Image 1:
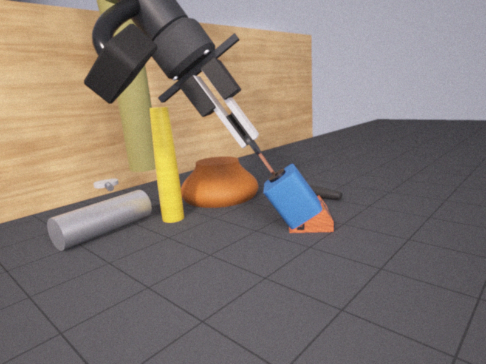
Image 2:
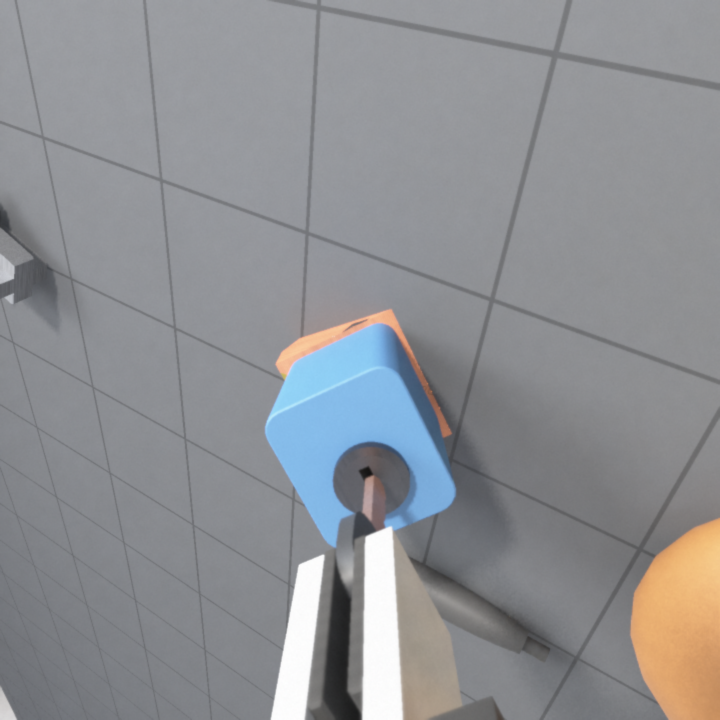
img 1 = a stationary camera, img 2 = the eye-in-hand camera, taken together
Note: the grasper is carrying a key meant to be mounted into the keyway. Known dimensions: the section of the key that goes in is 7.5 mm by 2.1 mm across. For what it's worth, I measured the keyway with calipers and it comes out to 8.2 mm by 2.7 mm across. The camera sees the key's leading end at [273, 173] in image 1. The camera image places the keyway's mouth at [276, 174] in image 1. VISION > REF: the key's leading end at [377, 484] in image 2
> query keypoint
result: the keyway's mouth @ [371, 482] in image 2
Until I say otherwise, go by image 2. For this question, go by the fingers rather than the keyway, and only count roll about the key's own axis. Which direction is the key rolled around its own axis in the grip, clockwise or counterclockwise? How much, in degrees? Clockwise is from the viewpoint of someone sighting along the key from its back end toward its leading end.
0°

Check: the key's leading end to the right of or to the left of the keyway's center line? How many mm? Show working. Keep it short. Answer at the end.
Leading end at [377, 484], keyway at [371, 482]
Gap along the axis ≈ 2.0 mm
Pushed straight in, it lands at [377, 480]
Its miss has a component of 6.0 px right
Scale that way ≈ 4.39 px/mm
Offset = 6.0 / 4.39 = 1.4 mm
Final answer: Right, 1.4 mm

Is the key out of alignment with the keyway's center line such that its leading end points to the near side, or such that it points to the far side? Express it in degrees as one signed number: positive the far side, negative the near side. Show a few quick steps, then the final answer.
If it were straight, the key would be seen about 28° from end-on
It's seen about 28° from end-on
Its back end leans 28 - 28 = 0°
Final answer: 0

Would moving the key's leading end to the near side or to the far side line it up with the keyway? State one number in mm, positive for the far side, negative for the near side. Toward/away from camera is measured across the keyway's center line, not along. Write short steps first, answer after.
Image 2: leading end at [377, 484], keyway at [371, 482]
Image 1: leading end at [273, 173], keyway at [276, 174]
Let g be the gap along the axis, d the offset away from image 2's camera, and s the offset to the right in image 2
s ≈ 1.4 mm
In image 2 it looks 0.4 mm out along the axis: 0.46 g + 0.89 d - 0.01 s = 0.4
In image 1 it looks 2.0 mm out along the axis: 0.98 g + 0.17 d + 0.12 s = 2.0
Solving: g = 2.0 mm, d = -0.6 mm
Final answer: +0.6
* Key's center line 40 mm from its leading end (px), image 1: [249, 138]
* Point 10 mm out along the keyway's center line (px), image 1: [270, 166]
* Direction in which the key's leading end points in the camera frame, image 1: [0.58, 0.79, 0.17]
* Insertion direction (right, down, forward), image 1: [0.60, 0.78, 0.17]
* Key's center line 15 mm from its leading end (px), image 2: [375, 520]
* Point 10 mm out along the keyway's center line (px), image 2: [371, 504]
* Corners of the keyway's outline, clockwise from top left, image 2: [358, 470], [368, 465], [384, 494], [373, 499]
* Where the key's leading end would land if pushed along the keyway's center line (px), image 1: [275, 175]

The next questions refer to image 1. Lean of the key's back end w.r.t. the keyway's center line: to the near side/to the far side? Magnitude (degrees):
0°
